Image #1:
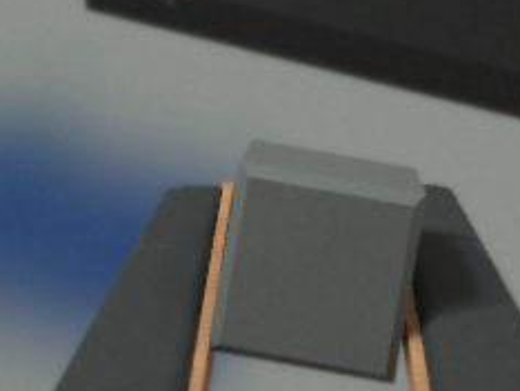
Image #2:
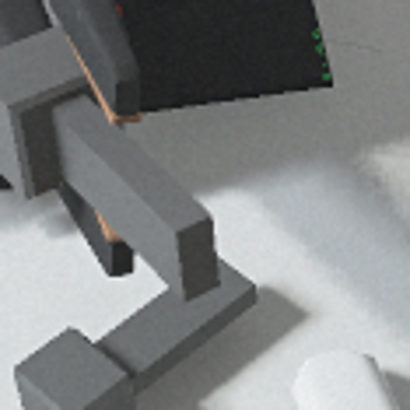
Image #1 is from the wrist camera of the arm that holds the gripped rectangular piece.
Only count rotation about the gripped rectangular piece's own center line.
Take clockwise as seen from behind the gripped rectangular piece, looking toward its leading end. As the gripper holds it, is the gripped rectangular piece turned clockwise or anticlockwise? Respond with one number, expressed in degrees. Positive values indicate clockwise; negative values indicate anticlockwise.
+10.2

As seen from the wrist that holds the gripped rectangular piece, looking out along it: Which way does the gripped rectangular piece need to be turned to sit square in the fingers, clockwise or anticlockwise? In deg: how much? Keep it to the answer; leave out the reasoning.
Anticlockwise, 10.2°

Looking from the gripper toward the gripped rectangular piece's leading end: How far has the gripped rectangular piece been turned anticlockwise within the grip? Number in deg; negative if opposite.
-10.2
